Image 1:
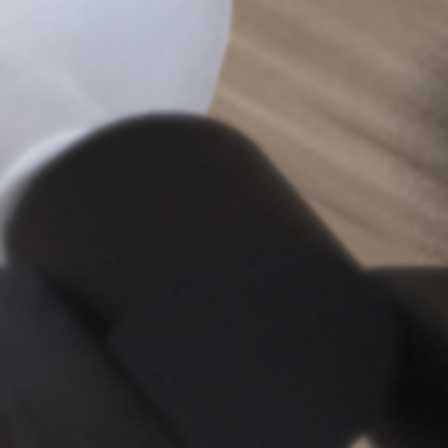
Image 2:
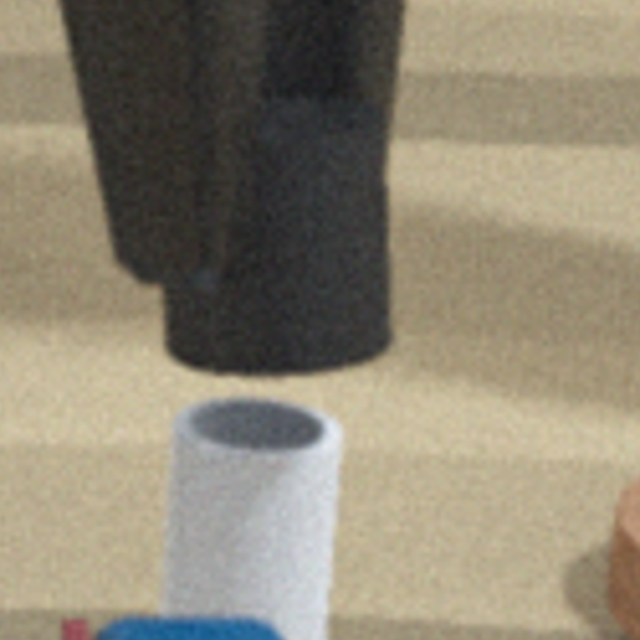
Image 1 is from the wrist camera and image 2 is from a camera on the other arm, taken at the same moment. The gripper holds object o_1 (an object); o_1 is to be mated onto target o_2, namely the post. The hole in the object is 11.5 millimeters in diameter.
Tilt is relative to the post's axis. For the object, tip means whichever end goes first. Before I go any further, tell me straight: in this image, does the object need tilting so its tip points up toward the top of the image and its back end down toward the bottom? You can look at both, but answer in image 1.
No

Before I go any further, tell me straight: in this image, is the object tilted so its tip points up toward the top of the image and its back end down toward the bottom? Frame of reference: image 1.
Yes

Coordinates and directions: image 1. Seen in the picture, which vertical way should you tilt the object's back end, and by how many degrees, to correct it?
Up, 8°

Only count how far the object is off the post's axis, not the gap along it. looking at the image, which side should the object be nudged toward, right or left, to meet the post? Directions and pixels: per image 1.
left

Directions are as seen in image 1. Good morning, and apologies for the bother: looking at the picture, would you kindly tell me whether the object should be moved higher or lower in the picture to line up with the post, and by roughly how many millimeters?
Lower, by 1.5 mm

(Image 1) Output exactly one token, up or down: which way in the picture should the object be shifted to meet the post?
down

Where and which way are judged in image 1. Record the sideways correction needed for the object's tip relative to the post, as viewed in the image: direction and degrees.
Left, 2°

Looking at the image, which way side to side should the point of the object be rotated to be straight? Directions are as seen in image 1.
Left
